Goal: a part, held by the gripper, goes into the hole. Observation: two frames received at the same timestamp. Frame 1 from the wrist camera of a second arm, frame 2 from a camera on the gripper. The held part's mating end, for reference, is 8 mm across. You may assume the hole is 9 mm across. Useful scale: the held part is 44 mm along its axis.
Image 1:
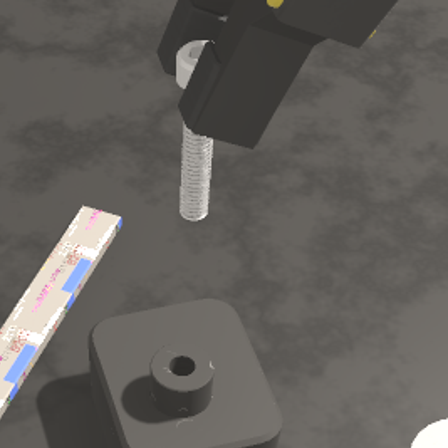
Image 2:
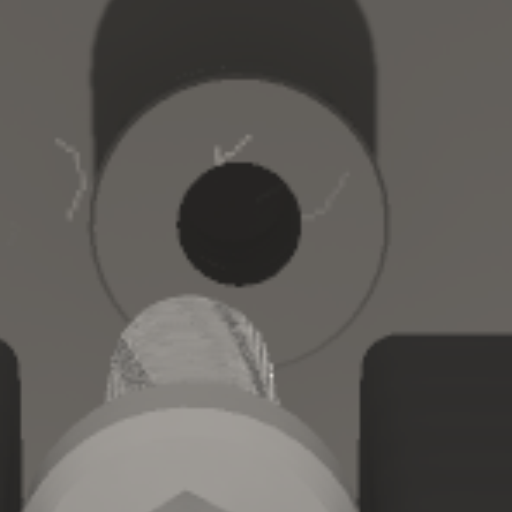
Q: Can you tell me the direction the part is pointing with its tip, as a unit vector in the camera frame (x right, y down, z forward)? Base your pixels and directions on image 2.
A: [0.00, -0.01, 1.00]
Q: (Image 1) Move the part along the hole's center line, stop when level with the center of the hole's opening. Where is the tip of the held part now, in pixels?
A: (184, 373)
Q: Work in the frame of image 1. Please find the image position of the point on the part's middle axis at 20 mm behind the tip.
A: (197, 146)
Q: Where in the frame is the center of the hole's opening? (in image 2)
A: (239, 224)
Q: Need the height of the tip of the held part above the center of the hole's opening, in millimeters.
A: 65.1 mm
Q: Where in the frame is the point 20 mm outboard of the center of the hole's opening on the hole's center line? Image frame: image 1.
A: (184, 322)
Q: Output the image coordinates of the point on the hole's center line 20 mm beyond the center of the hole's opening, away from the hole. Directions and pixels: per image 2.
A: (244, 259)
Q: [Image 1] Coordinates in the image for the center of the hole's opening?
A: (182, 366)
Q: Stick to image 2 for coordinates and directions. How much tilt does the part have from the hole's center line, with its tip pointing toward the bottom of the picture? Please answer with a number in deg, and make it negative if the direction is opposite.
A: 0
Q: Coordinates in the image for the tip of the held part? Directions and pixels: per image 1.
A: (193, 211)
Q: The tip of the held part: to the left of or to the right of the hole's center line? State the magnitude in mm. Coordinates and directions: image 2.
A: Left, 3.6 mm
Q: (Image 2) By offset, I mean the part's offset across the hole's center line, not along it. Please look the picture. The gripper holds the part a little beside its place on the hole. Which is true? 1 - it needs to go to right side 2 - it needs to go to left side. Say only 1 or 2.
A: 1
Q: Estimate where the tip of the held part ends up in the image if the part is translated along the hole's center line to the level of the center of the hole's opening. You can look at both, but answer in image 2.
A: (190, 221)
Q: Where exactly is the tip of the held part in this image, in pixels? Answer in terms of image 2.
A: (190, 373)
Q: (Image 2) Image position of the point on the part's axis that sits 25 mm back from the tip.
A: (190, 478)
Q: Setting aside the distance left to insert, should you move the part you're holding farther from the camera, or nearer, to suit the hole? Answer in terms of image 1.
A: Farther
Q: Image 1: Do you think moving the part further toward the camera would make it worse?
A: Yes
